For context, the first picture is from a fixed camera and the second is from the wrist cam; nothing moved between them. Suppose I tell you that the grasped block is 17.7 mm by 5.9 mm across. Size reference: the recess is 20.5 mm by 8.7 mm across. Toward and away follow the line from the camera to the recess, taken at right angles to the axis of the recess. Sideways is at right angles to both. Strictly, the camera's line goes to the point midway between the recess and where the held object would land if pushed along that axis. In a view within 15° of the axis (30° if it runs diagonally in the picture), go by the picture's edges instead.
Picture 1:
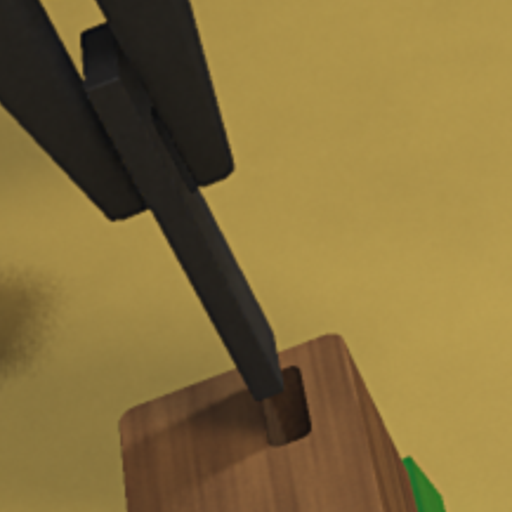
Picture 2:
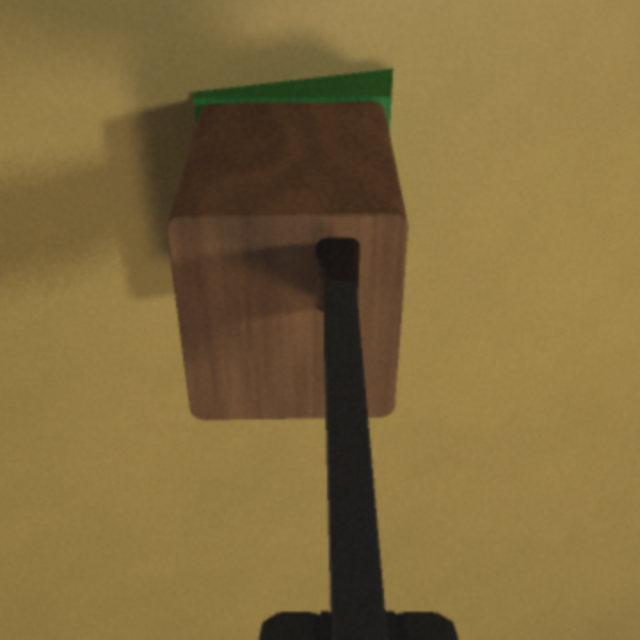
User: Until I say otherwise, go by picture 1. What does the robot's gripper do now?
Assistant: It's lined up and straight, so slide it straight in.
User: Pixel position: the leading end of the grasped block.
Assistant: [264, 366]
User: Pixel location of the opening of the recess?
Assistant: [284, 405]
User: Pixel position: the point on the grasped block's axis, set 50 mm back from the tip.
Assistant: [152, 156]
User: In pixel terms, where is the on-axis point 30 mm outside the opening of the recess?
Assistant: [222, 290]
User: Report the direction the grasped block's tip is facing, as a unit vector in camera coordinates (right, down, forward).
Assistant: [0.31, 0.62, 0.72]
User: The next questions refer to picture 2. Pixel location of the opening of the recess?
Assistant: [337, 276]
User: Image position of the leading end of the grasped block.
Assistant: [339, 315]
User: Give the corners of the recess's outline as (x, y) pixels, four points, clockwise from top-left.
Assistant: [315, 237], [360, 237], [357, 312], [316, 313]
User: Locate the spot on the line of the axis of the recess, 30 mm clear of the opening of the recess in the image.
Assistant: [345, 434]
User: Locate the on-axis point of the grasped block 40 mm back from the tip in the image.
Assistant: [354, 597]
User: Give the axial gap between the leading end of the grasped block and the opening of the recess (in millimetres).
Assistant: 9.7 mm
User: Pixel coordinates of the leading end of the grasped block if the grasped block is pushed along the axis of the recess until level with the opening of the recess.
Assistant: [337, 273]
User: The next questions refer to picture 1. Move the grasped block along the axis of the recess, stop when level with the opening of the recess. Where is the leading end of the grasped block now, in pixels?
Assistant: [283, 402]
